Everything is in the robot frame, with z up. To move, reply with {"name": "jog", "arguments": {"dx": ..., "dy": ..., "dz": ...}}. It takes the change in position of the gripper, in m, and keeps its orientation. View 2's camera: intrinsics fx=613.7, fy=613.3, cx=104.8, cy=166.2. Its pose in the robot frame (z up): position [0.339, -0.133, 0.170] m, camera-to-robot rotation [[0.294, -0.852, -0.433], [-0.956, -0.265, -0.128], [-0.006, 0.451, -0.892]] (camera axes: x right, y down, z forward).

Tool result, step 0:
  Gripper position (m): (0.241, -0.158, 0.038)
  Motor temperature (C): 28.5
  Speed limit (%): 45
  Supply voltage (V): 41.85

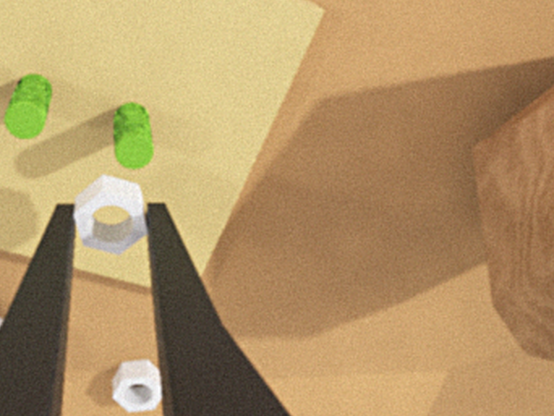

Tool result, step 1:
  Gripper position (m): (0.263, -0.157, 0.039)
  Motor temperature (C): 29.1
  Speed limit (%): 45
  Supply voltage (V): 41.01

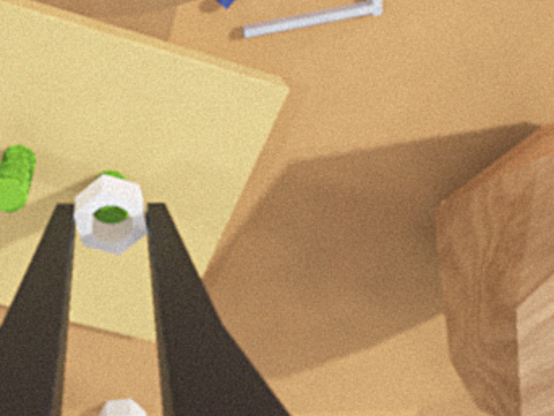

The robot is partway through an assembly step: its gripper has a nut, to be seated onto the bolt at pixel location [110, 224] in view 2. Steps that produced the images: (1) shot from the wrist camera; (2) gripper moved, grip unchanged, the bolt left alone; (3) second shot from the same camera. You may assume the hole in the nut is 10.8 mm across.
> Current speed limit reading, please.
45%
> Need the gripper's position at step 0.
(0.241, -0.158, 0.038)
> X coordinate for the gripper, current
0.263
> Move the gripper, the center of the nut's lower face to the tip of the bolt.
{"name": "jog", "arguments": {"dx": -0.007, "dy": -0.002, "dz": -0.003}}
